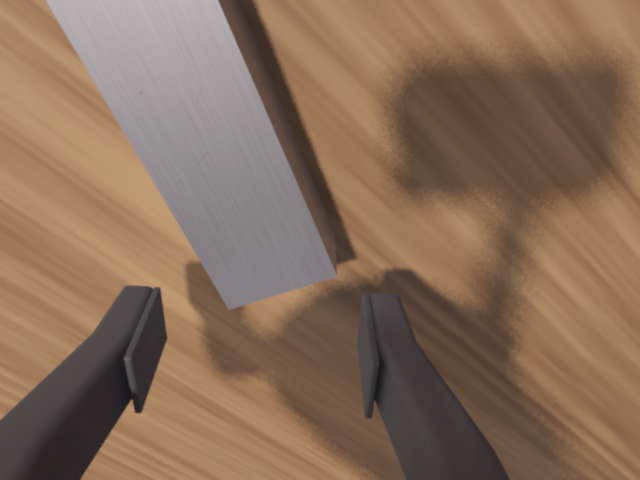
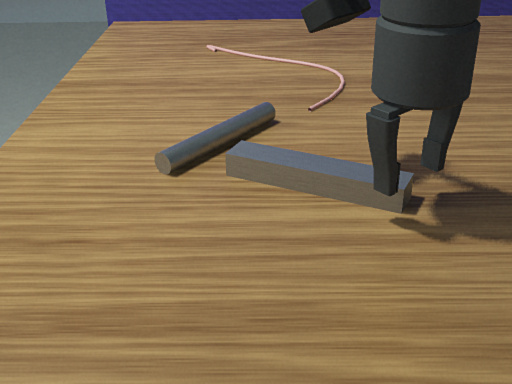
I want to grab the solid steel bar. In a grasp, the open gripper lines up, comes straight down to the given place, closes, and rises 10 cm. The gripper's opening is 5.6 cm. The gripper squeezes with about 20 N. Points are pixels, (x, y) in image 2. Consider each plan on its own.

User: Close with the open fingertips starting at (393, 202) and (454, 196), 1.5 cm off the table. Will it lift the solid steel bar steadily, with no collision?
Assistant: No.

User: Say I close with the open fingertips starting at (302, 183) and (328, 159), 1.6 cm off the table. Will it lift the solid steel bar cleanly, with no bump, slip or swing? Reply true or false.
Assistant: true

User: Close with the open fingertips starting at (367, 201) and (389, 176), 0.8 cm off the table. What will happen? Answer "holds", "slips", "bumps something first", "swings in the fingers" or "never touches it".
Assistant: swings in the fingers

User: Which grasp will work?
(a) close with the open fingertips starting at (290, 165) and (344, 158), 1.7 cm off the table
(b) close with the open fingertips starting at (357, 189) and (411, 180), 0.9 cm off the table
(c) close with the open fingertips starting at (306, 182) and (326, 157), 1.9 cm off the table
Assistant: (c)

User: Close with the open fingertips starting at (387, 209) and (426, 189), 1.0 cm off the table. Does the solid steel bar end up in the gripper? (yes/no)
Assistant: no

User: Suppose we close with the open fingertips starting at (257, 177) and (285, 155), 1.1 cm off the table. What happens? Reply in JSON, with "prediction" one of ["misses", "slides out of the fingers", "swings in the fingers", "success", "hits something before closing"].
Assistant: {"prediction": "swings in the fingers"}

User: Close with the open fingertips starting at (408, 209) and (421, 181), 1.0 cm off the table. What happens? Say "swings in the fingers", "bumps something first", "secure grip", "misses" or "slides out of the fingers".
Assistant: swings in the fingers

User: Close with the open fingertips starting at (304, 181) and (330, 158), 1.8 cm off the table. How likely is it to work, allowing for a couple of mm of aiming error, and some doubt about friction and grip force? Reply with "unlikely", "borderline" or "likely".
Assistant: borderline
